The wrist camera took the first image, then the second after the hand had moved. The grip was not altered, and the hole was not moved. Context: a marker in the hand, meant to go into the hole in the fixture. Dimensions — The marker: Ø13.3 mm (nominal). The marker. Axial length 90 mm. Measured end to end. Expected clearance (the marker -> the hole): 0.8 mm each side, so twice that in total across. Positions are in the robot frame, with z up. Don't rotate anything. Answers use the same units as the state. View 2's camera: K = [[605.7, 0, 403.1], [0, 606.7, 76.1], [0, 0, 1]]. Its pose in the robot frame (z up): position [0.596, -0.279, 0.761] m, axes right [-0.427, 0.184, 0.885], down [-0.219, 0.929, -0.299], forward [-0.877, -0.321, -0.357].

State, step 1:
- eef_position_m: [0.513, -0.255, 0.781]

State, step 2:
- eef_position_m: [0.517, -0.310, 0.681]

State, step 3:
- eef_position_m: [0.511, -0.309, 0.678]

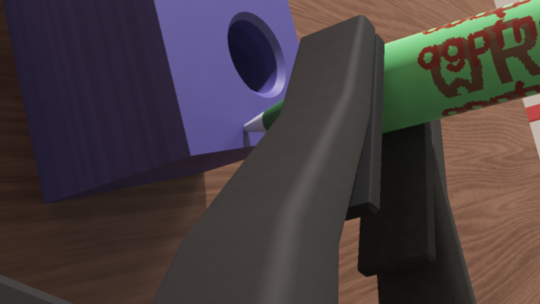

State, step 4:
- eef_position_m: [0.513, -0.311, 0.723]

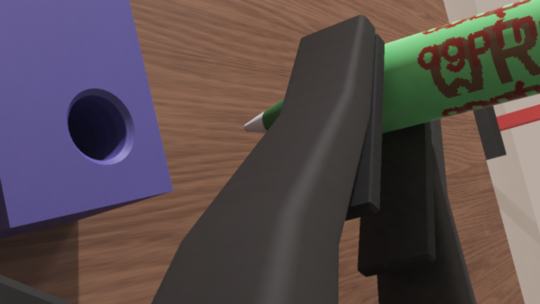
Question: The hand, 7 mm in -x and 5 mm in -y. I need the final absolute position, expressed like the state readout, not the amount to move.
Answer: [0.506, -0.316, 0.723]
